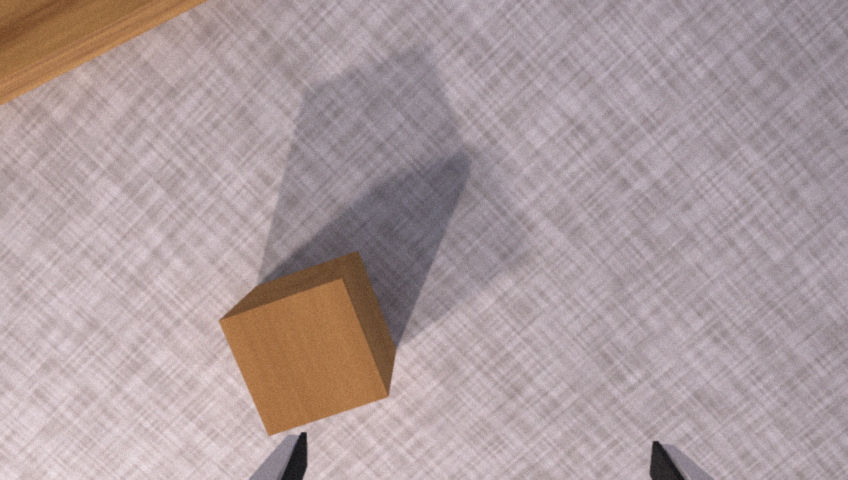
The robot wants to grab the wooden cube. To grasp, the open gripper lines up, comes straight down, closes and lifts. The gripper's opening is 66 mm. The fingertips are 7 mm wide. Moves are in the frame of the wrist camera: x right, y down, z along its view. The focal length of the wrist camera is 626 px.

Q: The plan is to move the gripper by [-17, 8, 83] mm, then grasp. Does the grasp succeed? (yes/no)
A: no

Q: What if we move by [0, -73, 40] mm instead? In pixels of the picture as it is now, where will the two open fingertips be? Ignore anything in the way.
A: [336, 111] and [593, 116]

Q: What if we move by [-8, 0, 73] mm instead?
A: [325, 370] and [538, 375]

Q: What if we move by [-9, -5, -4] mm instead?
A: [255, 429] and [611, 438]

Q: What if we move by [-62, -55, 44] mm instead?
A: [104, 186] and [354, 191]

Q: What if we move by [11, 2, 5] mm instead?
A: [368, 449] and [699, 457]

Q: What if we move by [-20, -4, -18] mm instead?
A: [167, 462] and [568, 473]

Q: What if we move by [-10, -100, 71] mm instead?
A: [319, 45] and [535, 48]
